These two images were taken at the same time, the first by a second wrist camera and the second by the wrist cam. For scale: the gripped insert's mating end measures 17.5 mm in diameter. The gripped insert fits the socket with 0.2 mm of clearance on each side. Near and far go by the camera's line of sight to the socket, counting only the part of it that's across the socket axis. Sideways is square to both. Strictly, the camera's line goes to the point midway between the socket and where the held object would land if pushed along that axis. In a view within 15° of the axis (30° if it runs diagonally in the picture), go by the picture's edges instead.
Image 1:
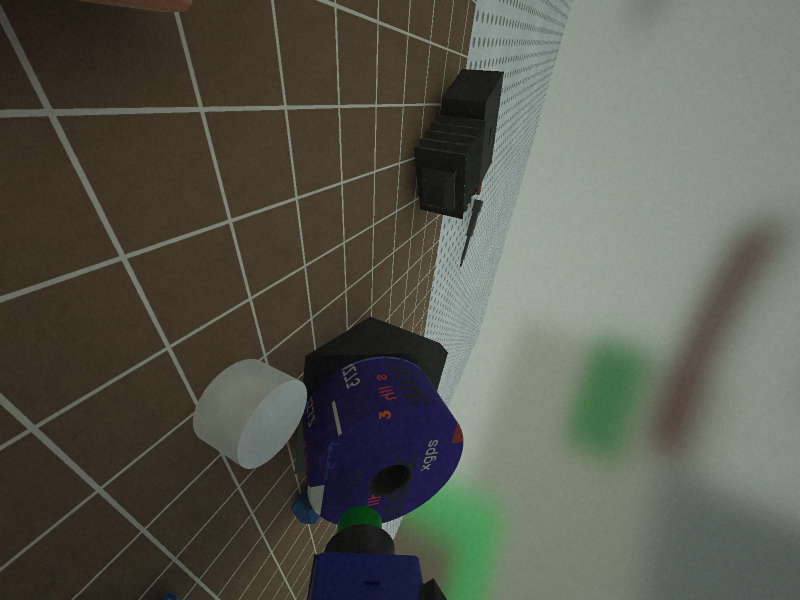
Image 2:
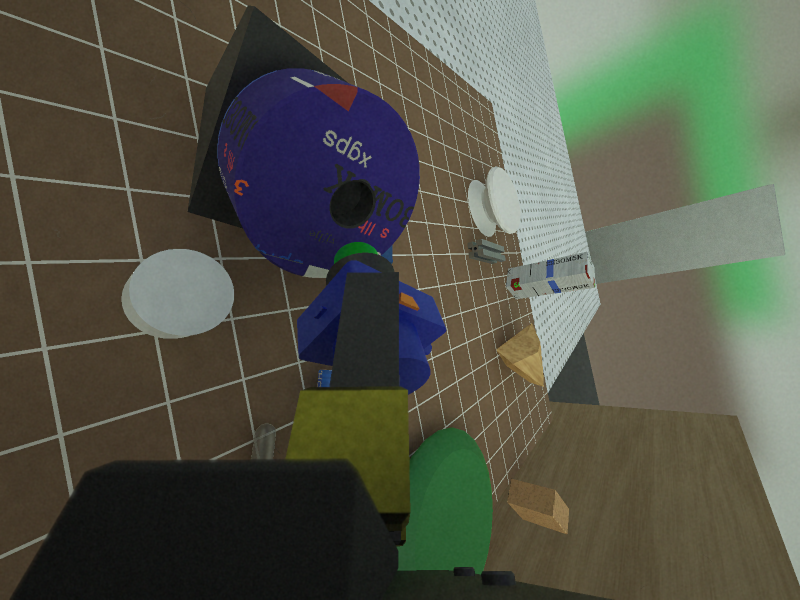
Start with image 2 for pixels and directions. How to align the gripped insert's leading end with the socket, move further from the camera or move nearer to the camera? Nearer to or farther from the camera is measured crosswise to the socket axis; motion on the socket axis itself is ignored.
Nearer
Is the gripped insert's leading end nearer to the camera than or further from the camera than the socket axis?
Further
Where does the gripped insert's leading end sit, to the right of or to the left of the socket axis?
Left
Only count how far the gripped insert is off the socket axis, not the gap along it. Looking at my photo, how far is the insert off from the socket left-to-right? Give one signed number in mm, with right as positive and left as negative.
-13 mm
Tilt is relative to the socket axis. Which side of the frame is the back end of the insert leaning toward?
Left
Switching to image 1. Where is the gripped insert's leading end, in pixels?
[359, 523]
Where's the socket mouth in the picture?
[390, 480]
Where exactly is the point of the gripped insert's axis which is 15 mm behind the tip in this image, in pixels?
[359, 563]
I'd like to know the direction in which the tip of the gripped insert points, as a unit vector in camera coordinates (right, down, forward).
[-0.13, -0.20, 0.97]
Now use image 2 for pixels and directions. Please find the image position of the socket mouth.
[353, 205]
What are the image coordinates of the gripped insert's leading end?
[356, 259]
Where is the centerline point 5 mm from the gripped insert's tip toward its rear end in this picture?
[358, 267]
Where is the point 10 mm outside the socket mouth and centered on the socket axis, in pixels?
[364, 216]
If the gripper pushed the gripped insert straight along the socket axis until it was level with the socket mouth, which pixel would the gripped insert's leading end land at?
[343, 244]
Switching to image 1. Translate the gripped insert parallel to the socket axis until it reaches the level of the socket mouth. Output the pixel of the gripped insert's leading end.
[353, 495]
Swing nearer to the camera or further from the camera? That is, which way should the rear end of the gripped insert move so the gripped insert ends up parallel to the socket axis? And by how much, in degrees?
15 deg further
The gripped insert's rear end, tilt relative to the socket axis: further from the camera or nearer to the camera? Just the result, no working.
Nearer
